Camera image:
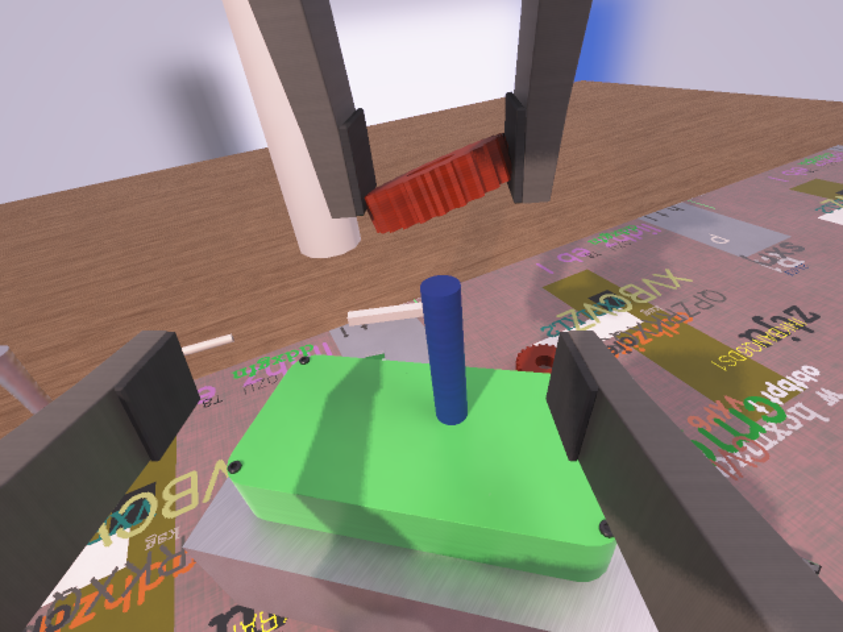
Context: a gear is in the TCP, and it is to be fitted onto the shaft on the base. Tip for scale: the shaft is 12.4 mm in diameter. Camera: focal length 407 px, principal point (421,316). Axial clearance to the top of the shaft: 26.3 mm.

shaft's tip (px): (440,285)
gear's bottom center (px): (444,201)
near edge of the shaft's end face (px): (440,296)
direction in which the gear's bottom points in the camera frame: [0.39, 0.85, 0.36]
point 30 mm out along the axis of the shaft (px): (431,188)
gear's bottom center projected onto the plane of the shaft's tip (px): (450,285)
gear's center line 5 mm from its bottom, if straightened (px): (442,182)
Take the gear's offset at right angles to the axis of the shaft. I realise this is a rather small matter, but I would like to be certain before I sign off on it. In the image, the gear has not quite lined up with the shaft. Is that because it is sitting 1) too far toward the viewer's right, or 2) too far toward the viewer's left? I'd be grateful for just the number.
1
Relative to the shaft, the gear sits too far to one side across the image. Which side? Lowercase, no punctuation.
right
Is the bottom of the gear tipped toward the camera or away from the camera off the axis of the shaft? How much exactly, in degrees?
toward, 13°
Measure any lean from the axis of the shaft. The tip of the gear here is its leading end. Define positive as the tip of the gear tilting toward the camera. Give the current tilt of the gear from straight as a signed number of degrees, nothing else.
13
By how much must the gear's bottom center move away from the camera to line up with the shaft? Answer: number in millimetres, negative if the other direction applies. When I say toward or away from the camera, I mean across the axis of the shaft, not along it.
0.2
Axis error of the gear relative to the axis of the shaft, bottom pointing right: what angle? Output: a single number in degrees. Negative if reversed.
17
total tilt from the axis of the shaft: 21°
